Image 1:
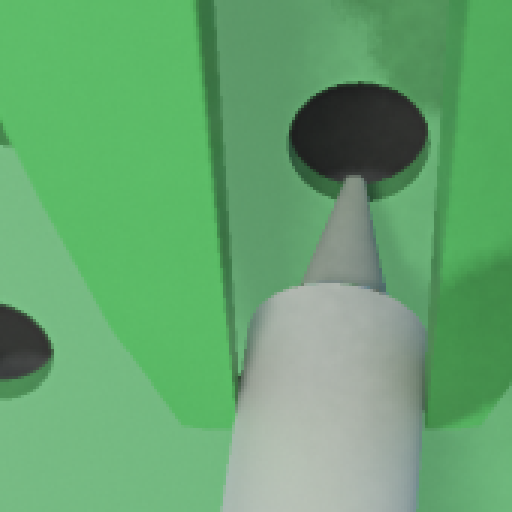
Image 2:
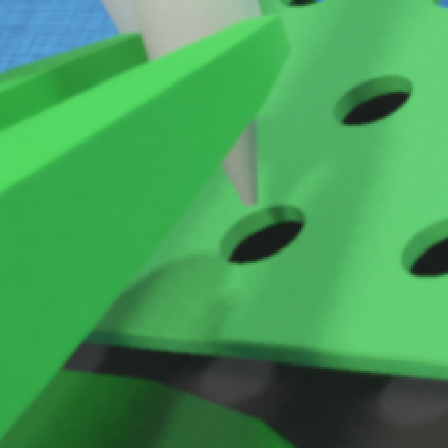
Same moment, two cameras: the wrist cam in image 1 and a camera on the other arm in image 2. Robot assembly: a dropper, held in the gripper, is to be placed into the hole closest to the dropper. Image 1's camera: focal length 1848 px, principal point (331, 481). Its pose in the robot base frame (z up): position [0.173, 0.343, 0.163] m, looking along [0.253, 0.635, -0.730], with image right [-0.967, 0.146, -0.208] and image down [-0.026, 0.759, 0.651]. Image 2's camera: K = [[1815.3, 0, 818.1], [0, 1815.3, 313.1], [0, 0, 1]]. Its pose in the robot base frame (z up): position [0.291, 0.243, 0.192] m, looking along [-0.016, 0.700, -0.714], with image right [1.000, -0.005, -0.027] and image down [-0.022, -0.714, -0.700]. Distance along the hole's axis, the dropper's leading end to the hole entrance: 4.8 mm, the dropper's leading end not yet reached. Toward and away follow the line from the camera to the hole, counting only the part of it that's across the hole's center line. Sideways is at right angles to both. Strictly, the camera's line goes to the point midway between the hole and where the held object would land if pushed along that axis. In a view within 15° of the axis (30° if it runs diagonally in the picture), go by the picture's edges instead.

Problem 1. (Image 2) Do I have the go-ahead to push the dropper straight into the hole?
Not yet. Tilt the dropper's rear end 12° left and 7° toward the camera, pivoting on its leading end. Then slide it straight in.
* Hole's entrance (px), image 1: (358, 143)
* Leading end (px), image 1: (355, 182)
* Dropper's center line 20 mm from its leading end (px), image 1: (334, 371)
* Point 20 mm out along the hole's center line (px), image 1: (361, 286)
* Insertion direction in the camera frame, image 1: [0.00, -0.70, 0.72]
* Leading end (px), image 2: (251, 203)
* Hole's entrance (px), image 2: (262, 233)
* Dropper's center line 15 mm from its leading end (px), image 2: (222, 98)
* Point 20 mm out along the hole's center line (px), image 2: (196, 114)
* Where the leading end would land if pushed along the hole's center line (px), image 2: (266, 230)
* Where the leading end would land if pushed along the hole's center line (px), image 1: (354, 150)
